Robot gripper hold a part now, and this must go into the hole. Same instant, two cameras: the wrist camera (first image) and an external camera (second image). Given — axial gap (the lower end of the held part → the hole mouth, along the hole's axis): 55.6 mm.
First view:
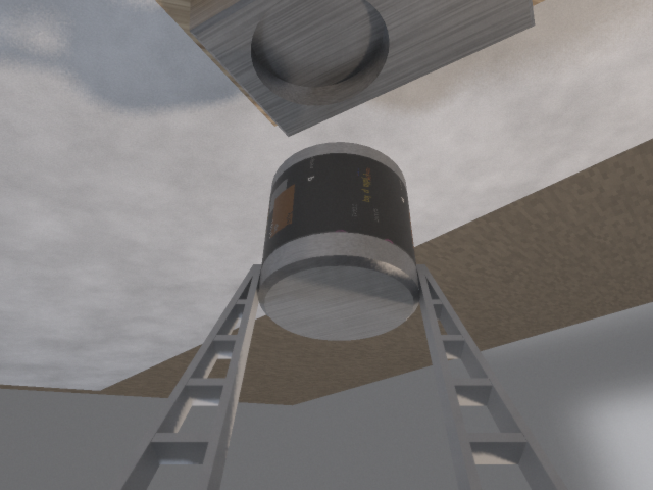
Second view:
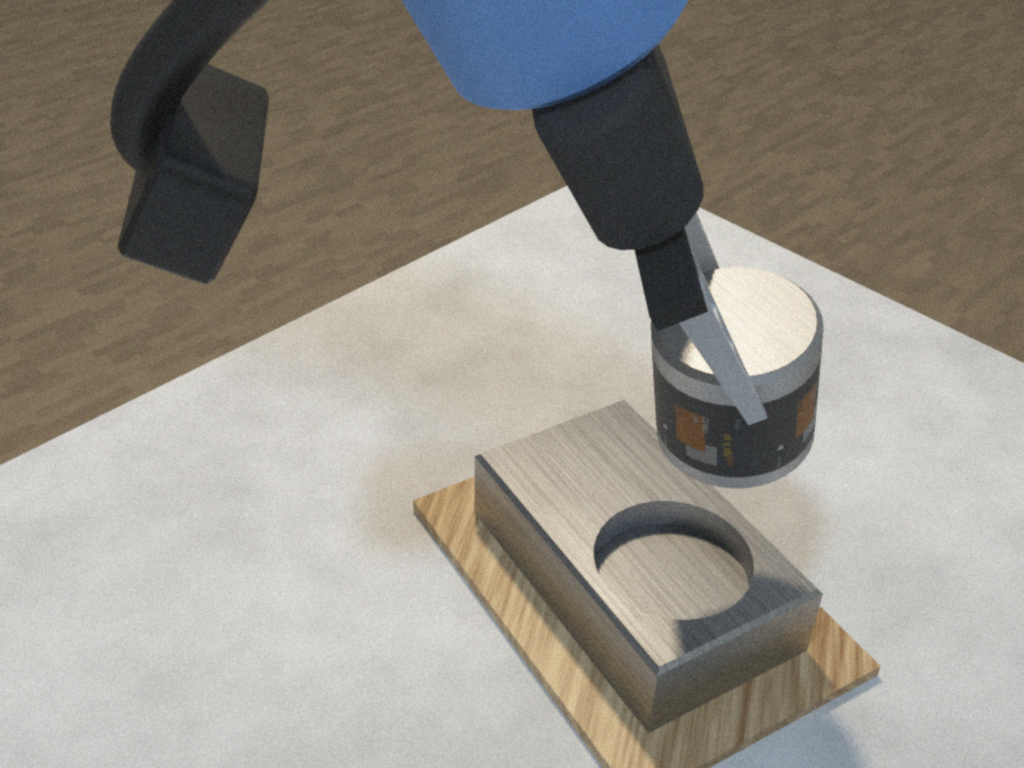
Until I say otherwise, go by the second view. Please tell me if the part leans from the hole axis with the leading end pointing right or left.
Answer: Right

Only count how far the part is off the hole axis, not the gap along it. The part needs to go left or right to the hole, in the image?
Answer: Left

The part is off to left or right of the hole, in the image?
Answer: Right

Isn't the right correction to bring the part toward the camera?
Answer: Yes

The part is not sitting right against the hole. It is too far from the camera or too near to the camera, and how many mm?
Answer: Too far from the camera, by 4.5 mm.

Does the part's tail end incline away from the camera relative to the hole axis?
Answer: No
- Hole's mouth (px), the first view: [320, 54]
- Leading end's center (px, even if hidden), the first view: [339, 190]
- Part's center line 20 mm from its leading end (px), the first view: [339, 234]
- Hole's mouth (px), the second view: [673, 557]
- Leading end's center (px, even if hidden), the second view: [734, 431]
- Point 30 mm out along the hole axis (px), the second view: [683, 493]
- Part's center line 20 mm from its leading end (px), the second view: [735, 387]
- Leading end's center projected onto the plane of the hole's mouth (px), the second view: [711, 554]
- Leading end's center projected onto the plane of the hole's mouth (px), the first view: [322, 81]

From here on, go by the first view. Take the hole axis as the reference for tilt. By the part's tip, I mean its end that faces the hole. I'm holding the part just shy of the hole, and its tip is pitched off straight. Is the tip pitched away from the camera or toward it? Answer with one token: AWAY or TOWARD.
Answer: AWAY

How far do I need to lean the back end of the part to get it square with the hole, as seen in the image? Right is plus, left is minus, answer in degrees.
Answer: 6°
